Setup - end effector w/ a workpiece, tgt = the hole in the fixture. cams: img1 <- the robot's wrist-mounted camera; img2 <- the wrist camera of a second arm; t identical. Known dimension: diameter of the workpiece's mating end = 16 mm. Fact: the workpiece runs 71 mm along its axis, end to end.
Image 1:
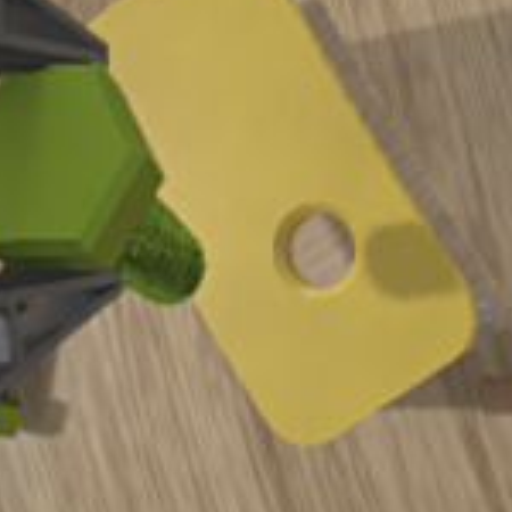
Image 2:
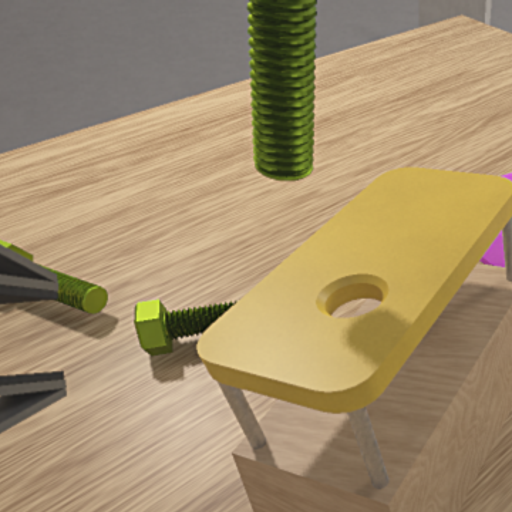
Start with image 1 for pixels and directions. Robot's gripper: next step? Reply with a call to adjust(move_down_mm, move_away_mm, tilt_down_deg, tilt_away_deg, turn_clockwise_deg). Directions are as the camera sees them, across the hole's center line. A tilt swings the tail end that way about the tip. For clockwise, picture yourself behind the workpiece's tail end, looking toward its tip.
adjust(-1.9, -20.1, 12, 13, 0)
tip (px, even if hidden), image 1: (169, 266)
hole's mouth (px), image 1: (316, 250)
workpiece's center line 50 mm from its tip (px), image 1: (90, 198)
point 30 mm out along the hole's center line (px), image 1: (269, 252)
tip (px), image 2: (283, 167)
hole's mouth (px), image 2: (352, 294)
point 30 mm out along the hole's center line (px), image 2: (325, 203)
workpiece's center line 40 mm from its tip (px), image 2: (282, 14)
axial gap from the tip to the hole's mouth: 34 mm
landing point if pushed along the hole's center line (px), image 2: (317, 269)
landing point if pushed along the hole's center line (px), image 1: (235, 262)
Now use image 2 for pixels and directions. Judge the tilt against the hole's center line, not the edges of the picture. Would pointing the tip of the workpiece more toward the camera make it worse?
No
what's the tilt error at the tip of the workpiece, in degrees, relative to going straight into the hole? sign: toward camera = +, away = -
-9°
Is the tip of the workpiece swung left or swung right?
It's swung left.
